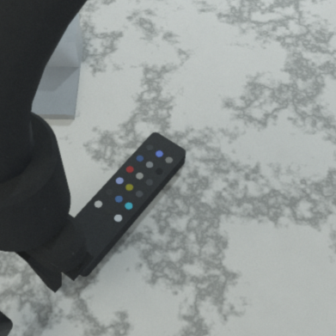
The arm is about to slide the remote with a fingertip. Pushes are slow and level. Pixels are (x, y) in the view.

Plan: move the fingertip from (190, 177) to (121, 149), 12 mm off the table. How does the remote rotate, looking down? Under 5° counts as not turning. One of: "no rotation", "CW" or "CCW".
CCW
